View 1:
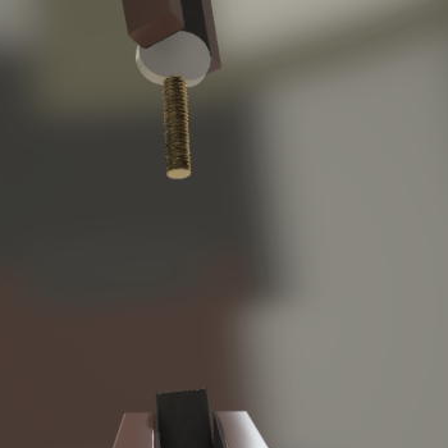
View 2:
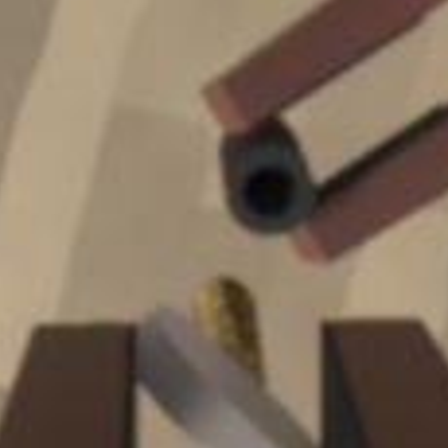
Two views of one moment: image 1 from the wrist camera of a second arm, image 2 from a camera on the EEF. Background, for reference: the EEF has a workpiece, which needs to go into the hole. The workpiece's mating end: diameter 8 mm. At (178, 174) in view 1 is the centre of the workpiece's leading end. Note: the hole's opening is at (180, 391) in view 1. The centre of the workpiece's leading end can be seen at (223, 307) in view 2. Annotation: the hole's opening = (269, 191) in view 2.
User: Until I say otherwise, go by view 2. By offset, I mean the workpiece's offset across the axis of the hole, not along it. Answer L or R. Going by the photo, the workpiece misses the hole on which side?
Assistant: L
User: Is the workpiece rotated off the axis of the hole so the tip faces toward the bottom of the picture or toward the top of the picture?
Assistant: Down
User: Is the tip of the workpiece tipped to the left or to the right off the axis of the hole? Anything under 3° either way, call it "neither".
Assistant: neither
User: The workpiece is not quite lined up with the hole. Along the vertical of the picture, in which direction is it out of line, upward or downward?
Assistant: Upward
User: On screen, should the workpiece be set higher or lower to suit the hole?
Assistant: lower
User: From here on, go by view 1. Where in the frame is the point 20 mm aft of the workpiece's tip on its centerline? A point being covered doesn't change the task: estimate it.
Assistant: (175, 115)
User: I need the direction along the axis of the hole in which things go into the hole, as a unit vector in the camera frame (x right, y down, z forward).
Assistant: [0.10, 0.98, -0.15]
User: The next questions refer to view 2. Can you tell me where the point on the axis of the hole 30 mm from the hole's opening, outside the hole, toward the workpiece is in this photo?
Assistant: (282, 240)
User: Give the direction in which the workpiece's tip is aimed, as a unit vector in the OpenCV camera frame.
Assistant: [0.01, -0.08, 1.00]
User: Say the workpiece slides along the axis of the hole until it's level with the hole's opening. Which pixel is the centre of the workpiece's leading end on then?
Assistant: (209, 179)
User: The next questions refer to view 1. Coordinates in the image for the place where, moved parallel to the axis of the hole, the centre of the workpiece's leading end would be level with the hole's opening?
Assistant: (202, 388)
